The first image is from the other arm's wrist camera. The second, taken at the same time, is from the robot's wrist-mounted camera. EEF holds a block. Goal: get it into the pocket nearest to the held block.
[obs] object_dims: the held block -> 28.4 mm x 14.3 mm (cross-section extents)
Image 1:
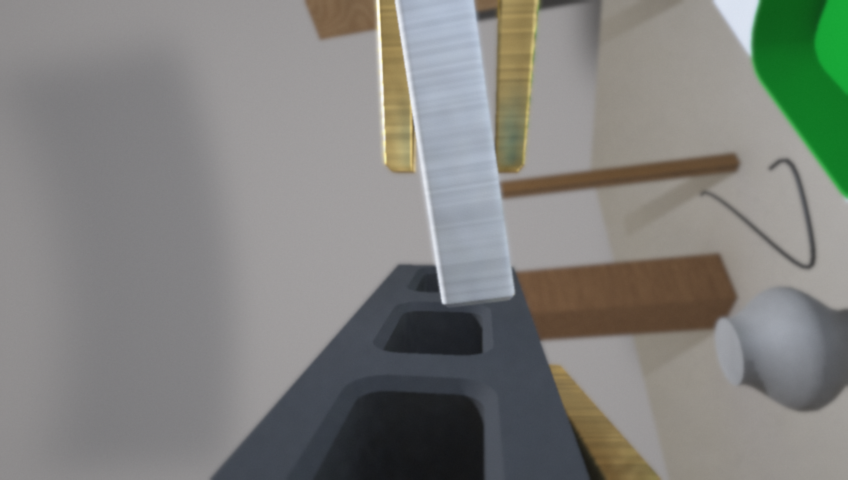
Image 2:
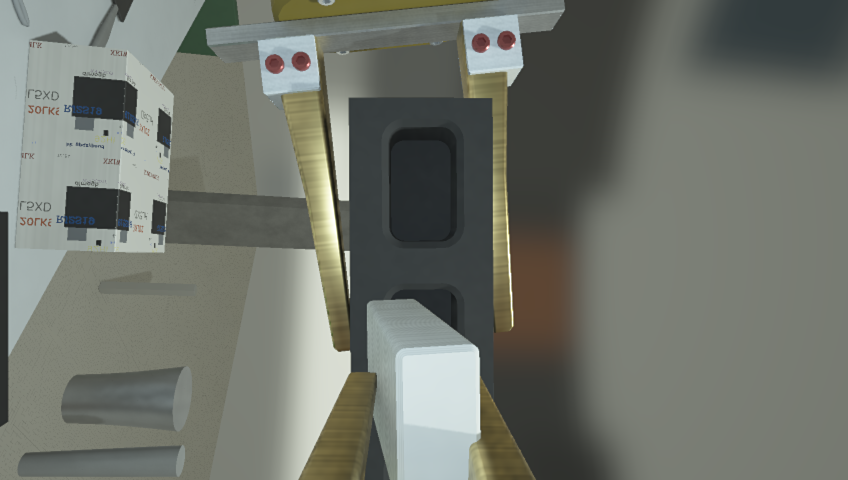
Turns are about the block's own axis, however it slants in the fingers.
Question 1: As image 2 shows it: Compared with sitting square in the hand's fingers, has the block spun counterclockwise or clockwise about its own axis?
Counterclockwise
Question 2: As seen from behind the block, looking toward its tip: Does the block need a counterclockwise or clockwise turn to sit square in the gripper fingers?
Clockwise
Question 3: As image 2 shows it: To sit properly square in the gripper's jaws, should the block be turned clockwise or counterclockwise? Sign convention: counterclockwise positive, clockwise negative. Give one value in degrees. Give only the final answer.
-2
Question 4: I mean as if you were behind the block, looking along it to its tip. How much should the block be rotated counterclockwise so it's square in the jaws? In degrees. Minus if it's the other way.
-2
